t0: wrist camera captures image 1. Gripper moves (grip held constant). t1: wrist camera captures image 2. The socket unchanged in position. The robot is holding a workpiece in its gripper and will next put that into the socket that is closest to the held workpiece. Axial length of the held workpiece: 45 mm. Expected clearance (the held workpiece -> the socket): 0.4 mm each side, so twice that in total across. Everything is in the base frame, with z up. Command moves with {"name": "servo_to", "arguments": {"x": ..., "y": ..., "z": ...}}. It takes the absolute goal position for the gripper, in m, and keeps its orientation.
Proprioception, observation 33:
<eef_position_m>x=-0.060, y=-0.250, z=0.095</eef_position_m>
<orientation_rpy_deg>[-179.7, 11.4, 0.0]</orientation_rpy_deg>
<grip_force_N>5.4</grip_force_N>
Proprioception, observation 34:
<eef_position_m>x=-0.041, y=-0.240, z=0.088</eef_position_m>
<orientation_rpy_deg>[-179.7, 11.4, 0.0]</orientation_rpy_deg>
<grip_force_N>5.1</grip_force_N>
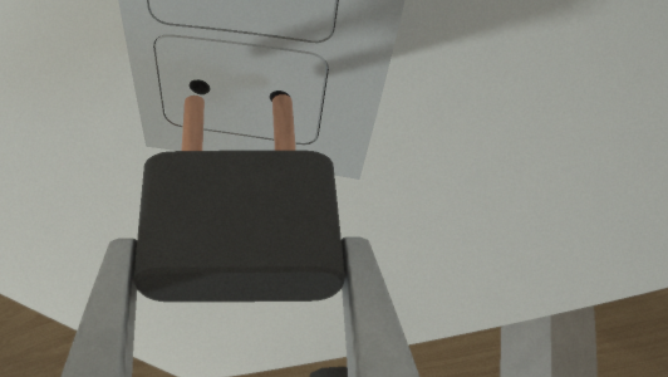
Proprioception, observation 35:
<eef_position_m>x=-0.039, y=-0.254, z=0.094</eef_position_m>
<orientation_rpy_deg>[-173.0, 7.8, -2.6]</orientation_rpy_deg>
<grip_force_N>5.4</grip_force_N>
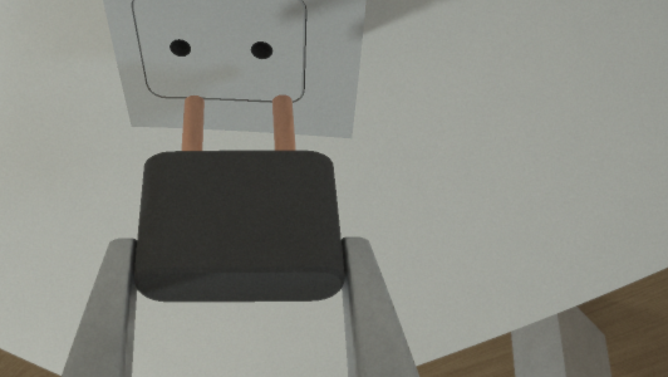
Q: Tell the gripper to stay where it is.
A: {"name": "servo_to", "arguments": {"x": -0.039, "y": -0.254, "z": 0.094}}

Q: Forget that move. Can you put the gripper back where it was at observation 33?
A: {"name": "servo_to", "arguments": {"x": -0.060, "y": -0.250, "z": 0.095}}

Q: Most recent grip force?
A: 5.4 N
